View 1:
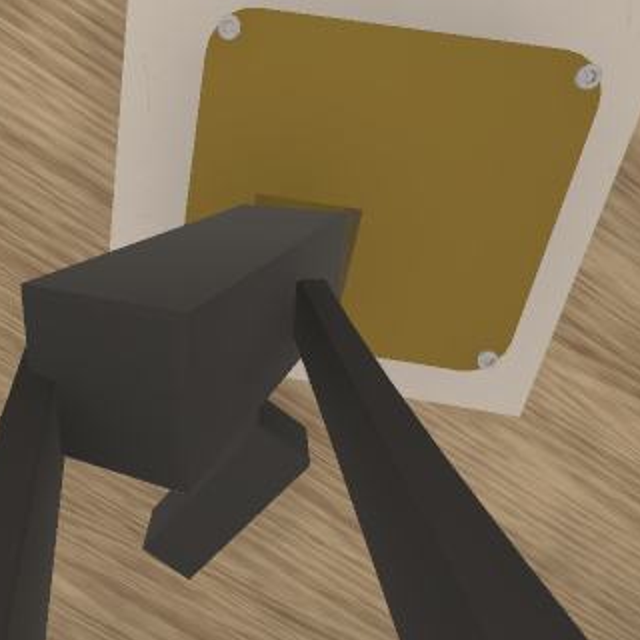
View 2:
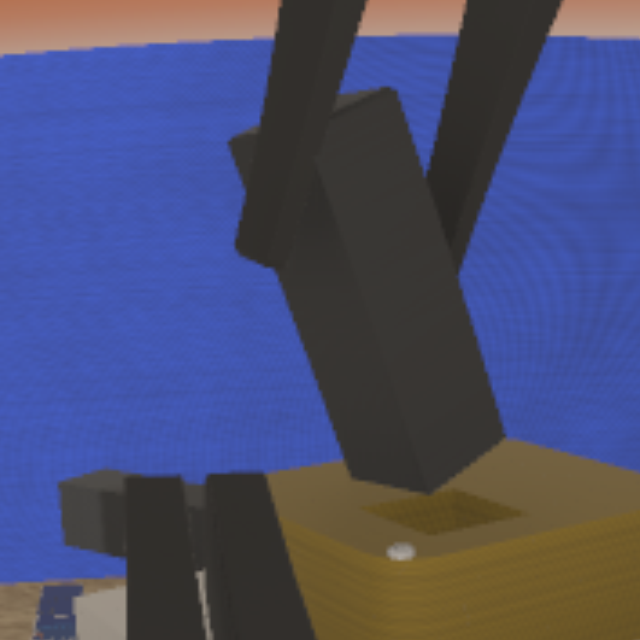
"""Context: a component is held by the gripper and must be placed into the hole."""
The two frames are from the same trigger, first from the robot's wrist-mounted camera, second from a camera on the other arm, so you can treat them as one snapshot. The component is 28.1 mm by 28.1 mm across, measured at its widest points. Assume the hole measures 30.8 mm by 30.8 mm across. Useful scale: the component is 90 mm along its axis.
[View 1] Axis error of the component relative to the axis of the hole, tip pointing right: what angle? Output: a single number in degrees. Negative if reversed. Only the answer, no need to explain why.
19

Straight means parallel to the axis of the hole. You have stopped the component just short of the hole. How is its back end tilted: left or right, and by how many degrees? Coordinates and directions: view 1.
Left, 19°

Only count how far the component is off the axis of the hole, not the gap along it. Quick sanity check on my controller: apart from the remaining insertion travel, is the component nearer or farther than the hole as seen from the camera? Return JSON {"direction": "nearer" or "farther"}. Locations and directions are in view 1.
{"direction": "nearer"}

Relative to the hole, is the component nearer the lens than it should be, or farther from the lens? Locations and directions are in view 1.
Nearer

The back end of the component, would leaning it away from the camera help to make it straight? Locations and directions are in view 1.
Yes

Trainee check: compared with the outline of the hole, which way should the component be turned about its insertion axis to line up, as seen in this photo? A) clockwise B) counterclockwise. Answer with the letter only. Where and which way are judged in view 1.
A

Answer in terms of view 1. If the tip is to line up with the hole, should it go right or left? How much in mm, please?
right, 2.5 mm

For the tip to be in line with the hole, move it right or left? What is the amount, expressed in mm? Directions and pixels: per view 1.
right, 2.5 mm

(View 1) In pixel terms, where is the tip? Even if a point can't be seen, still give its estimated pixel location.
[290, 258]

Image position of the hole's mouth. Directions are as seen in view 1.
[298, 252]

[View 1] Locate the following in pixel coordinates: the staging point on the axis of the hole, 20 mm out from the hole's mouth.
[302, 273]

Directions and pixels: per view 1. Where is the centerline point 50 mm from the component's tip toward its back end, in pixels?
[214, 311]

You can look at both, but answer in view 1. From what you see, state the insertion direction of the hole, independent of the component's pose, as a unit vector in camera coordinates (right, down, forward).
[0.11, -0.37, 0.92]

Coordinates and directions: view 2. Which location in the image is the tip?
[429, 461]

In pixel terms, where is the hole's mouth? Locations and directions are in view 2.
[443, 510]

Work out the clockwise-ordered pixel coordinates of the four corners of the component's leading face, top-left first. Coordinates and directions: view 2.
[358, 480], [428, 431], [500, 442], [430, 495]

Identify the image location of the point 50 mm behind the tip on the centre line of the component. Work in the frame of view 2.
[366, 273]

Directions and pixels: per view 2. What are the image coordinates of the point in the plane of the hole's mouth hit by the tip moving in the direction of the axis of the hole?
[429, 511]

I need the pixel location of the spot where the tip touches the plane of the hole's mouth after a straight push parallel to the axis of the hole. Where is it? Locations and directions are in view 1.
[289, 246]

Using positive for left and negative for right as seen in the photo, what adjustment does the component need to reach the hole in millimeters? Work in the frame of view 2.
-3.3 mm

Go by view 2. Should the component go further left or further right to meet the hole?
right

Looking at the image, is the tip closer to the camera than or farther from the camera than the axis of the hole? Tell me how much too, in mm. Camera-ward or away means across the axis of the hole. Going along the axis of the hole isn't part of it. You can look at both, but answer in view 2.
closer, 0.7 mm

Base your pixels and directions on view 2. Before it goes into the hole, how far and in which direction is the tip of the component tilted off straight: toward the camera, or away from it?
13° away from the camera
